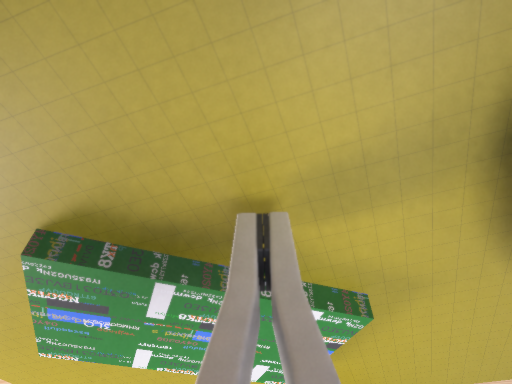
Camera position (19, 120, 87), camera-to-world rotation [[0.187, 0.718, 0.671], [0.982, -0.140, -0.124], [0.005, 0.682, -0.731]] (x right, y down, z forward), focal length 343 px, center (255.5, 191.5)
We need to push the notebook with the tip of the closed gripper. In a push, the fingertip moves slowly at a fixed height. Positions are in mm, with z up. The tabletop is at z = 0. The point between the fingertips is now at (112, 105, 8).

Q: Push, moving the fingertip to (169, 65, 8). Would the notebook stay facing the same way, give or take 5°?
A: Yes

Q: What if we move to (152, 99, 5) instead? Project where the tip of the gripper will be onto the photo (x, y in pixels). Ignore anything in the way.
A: (266, 287)
